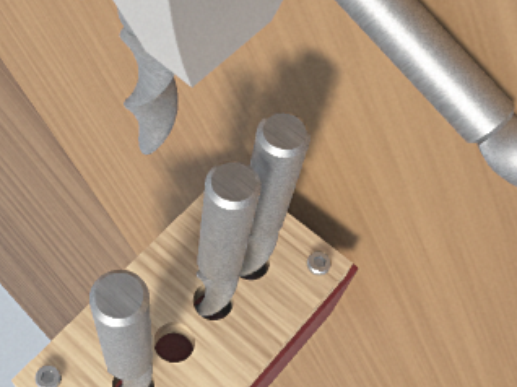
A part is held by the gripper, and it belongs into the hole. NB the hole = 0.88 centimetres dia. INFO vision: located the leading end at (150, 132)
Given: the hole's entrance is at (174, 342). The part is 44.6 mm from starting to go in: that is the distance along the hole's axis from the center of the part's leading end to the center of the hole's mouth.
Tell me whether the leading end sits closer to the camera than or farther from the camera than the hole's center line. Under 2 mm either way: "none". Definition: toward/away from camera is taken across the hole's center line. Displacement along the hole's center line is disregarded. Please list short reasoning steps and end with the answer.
Leading end at (150, 132), hole at (174, 342)
Gap along the axis ≈ 44.6 mm
Pushed straight in, it lands at (153, 239)
Its miss has a component of 103.1 px farther from the camera
Scale that way ≈ 4.31 px/mm
Offset = 103.1 / 4.31 = 23.9 mm
So: Farther
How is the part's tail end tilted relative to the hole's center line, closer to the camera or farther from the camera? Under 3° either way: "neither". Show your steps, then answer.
If it were straight, the part would be seen about 33° from end-on
It's seen about 22° from end-on
Its tail end leans 33 - 22 = 11° closer to the camera, so its leading end points farther from the camera
So: Closer
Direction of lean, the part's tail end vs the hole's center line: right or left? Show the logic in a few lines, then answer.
Leading end at (150, 132)
20 mm back along its center line: (151, 81)
If it were straight, that would be at (147, 59)
The difference has a component of 3.6 px right
At about 6.76 px/mm, that's 3.6 / 6.76 = 0.5 mm
Its tail end leans asin(0.5 / 20) = 1° that way, so its leading end points left
So: Right
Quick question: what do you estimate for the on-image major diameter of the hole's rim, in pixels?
42
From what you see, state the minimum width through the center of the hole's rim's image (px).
40
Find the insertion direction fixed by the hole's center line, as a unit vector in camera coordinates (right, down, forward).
[0.00, 0.47, 0.88]
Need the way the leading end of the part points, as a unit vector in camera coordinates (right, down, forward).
[-0.03, 0.29, 0.96]
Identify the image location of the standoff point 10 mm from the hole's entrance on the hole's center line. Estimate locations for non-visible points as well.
(174, 327)
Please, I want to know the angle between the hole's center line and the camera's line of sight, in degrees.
17
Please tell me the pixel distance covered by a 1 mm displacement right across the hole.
4.7
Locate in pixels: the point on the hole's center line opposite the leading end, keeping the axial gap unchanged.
(177, 260)
